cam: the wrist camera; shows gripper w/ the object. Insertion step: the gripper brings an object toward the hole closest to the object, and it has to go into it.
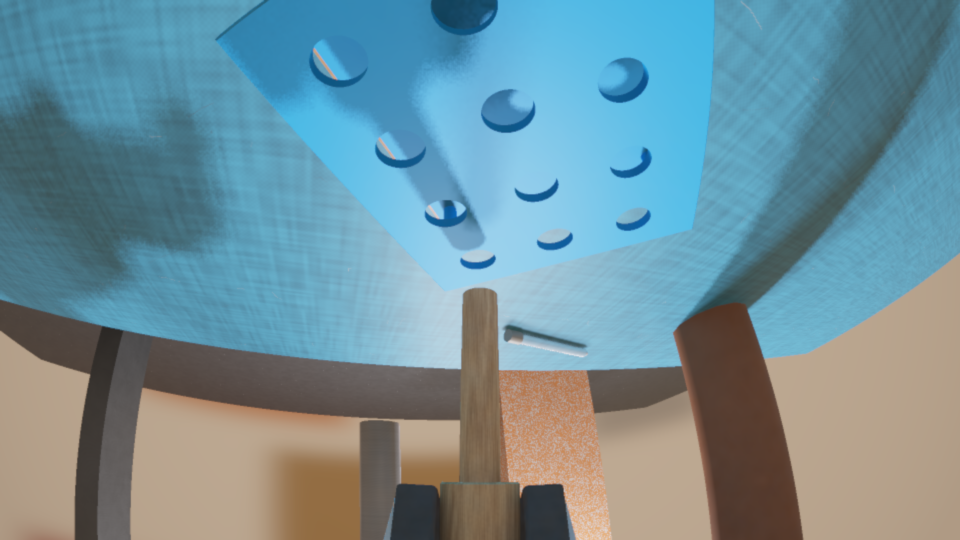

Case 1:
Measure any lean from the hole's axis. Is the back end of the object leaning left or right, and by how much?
Left, 5°
